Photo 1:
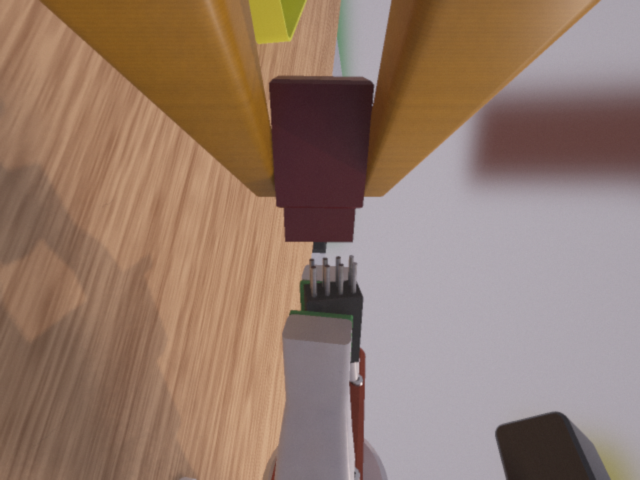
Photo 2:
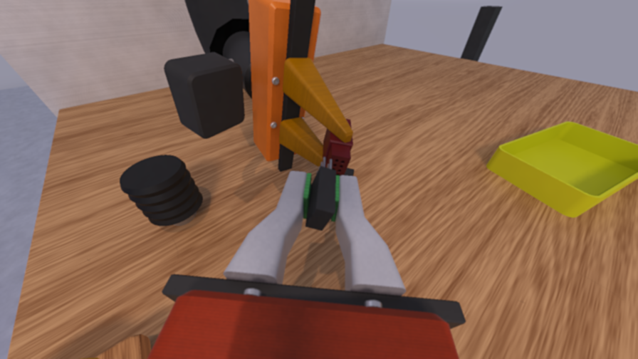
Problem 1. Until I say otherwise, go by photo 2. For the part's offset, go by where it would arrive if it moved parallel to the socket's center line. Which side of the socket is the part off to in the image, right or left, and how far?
Left, 7.1 mm
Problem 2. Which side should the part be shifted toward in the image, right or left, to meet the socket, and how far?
Right, 7.1 mm
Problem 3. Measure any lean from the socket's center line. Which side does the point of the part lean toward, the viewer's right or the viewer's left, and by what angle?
The viewer's right, 2°
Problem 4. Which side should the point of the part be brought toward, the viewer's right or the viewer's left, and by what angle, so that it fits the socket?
The viewer's left, 2°
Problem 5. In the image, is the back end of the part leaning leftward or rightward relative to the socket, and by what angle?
Leftward, 2°
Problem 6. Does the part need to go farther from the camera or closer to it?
Farther from the camera, by 5.4 mm.
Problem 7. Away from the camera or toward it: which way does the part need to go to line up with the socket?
away
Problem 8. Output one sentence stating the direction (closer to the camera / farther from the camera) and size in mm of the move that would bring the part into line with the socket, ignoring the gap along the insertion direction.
Move it 5.4 mm farther from the camera.
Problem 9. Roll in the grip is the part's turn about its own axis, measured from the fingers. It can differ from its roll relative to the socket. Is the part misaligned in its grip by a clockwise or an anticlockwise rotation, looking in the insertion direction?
Clockwise
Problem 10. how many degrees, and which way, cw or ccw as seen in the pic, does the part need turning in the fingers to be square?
17° ccw
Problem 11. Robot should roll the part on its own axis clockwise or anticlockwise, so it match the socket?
anticlockwise
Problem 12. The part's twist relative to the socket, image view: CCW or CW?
CW
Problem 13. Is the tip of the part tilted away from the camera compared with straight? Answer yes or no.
yes
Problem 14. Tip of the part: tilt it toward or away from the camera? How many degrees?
Toward, 2°
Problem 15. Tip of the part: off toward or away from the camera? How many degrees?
Away, 2°
